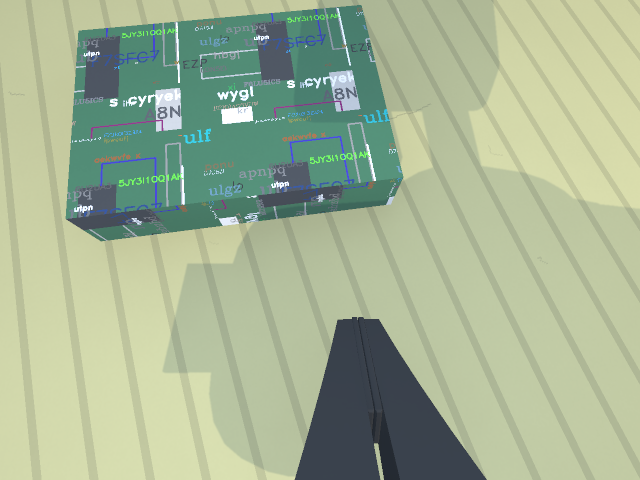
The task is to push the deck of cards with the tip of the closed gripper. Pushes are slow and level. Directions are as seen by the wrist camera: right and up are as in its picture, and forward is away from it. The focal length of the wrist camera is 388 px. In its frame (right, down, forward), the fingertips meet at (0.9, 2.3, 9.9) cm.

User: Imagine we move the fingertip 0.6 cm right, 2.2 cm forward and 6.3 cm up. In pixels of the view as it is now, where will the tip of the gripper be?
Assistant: (368, 111)

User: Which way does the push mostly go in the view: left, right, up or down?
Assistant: up

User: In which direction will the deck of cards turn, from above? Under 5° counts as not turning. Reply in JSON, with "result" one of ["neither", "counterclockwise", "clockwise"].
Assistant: {"result": "counterclockwise"}
